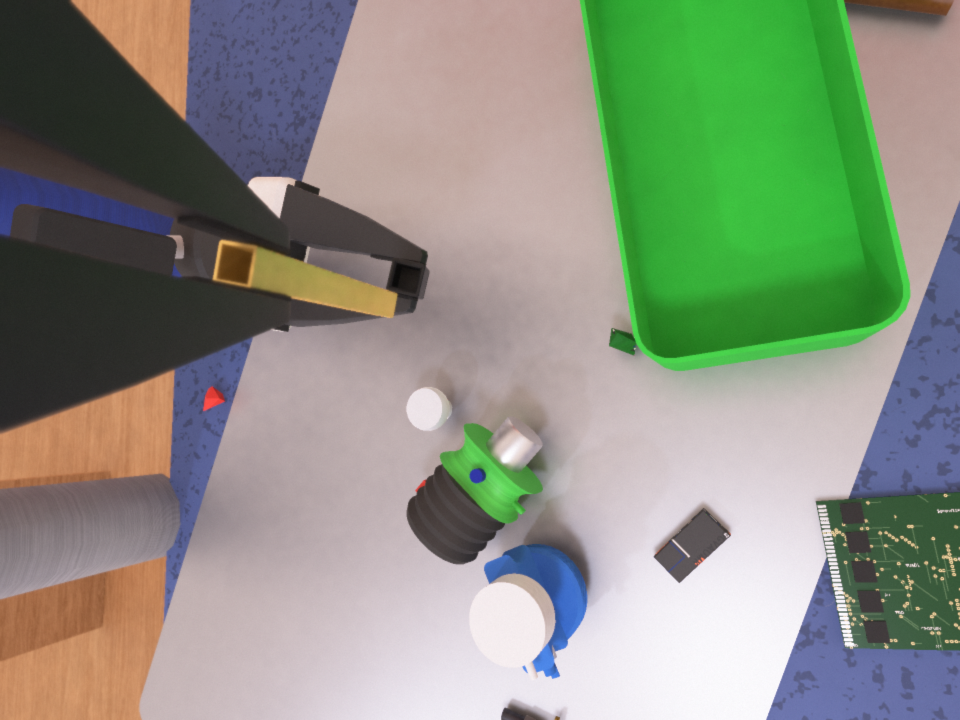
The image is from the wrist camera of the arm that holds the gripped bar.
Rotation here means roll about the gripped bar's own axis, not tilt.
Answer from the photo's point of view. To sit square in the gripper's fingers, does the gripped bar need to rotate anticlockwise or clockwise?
Anticlockwise

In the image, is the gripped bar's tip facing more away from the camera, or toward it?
Away
